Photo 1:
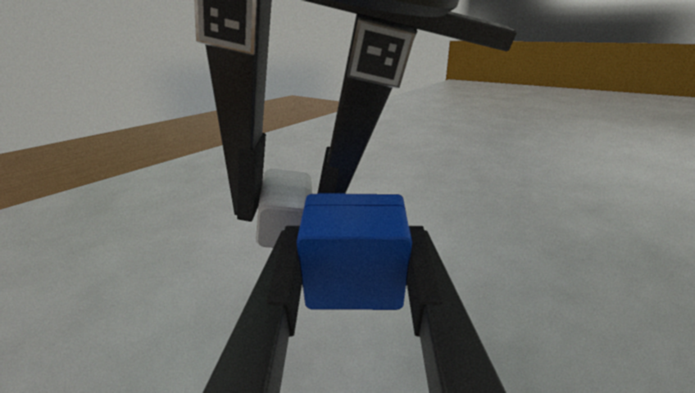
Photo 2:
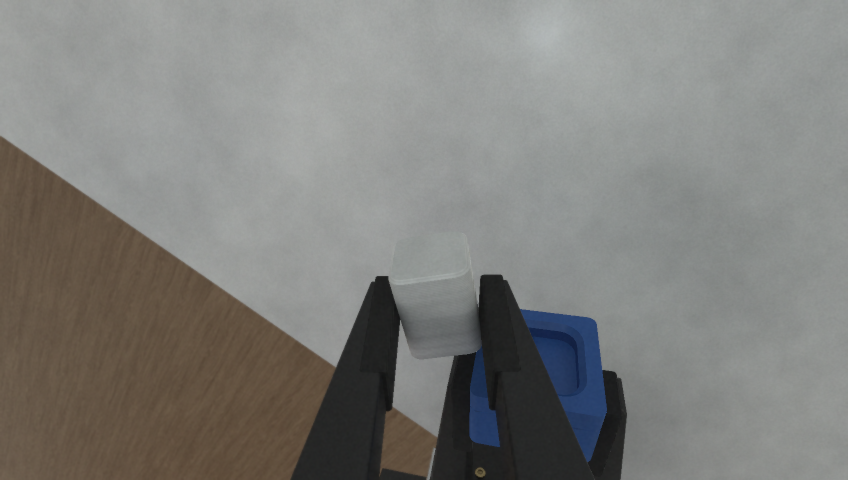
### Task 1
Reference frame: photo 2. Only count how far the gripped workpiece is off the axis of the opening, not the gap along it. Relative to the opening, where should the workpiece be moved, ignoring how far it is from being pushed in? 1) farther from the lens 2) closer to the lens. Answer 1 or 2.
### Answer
2
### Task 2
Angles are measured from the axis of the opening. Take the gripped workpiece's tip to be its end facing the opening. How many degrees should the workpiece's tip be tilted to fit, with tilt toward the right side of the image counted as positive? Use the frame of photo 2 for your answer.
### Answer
-8°
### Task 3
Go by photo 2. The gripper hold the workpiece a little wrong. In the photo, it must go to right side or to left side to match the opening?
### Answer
Right side
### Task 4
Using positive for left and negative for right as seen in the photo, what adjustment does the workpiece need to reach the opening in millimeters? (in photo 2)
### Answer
-28.3 mm
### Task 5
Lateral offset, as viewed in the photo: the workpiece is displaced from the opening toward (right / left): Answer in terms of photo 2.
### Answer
Left
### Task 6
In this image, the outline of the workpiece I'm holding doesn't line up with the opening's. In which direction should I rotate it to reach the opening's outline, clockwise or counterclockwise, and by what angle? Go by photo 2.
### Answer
Clockwise, 12°.
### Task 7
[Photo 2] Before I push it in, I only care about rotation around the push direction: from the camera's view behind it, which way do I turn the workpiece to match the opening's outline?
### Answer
Clockwise
